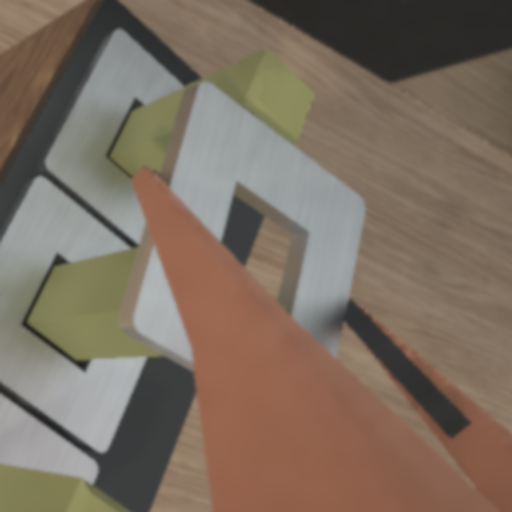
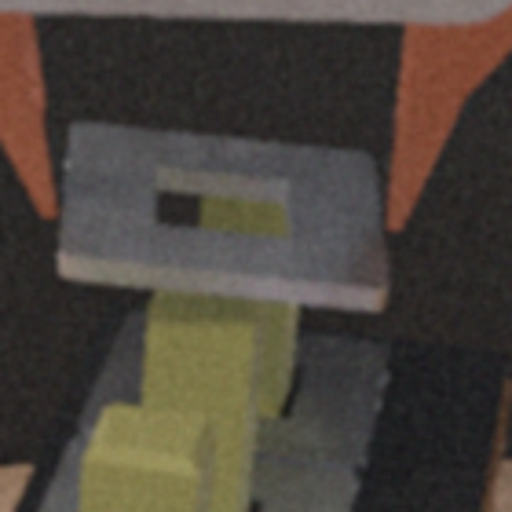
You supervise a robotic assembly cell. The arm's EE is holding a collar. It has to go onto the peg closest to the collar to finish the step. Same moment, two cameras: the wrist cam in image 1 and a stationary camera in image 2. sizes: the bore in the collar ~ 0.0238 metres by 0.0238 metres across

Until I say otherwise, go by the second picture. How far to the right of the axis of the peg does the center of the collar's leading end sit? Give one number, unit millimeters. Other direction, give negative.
+0.7
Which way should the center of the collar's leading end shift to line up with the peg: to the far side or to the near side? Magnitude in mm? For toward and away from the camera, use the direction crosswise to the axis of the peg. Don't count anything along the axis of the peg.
near side, 7.5 mm
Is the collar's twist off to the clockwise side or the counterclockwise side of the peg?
counterclockwise
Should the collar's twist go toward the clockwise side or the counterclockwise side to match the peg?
clockwise
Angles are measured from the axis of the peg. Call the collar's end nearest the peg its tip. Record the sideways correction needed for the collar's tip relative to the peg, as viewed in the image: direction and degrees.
Right, 3°
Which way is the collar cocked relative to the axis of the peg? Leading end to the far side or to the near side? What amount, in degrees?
far side, 1°
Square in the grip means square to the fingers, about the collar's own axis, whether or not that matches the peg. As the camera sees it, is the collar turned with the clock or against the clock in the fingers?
against
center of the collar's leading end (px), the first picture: [244, 259]
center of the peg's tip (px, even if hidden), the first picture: [207, 293]
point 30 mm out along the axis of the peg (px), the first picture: [333, 276]
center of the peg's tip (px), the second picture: [211, 280]
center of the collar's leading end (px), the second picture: [219, 224]
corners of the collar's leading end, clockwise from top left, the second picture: [68, 143], [368, 175], [385, 313], [57, 278]
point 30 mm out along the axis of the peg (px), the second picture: [225, 117]
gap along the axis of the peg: 7.3 mm
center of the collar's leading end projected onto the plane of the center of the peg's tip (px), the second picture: [216, 263]
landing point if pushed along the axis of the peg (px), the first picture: [217, 264]
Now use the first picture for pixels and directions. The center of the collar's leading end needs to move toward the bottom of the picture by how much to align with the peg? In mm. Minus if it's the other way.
+5.9
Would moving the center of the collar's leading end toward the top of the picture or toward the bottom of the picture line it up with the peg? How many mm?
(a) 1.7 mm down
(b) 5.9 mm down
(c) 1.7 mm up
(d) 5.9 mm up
b
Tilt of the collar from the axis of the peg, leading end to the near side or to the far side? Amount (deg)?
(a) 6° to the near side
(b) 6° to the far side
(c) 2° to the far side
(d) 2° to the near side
d
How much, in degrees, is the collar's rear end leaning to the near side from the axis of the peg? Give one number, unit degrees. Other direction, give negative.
-2
